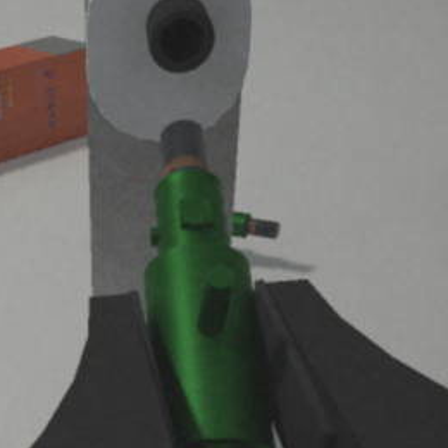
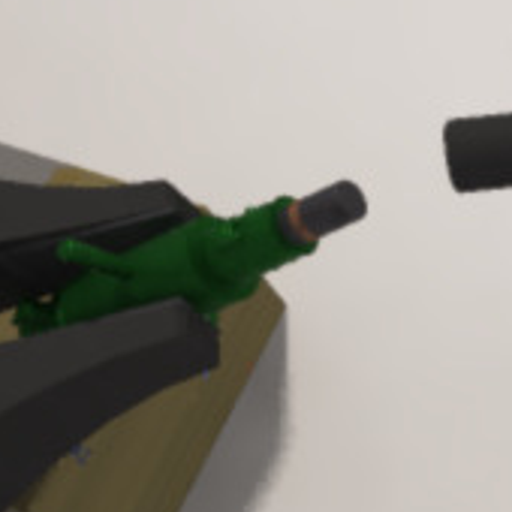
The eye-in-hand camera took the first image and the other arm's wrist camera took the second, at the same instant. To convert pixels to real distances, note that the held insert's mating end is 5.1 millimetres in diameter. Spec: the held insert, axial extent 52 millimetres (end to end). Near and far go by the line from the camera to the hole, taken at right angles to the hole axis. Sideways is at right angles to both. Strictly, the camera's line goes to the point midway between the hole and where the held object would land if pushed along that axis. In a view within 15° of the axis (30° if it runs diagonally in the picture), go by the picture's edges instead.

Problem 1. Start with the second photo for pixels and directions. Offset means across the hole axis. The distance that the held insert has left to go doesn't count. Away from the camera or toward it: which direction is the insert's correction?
Toward the camera.

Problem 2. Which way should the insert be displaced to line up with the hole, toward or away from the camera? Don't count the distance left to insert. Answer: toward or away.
toward

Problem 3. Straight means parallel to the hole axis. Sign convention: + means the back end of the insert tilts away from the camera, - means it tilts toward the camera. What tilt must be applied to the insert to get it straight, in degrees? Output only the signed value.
-24
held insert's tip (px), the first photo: (181, 134)
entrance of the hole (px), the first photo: (181, 41)
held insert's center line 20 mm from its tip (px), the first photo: (195, 270)
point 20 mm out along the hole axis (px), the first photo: (194, 84)
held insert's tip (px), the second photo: (352, 199)
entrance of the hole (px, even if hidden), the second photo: (450, 156)
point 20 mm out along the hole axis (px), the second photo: (267, 176)
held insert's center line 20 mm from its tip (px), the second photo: (226, 256)
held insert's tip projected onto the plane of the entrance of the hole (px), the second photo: (465, 186)
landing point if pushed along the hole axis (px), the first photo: (175, 102)
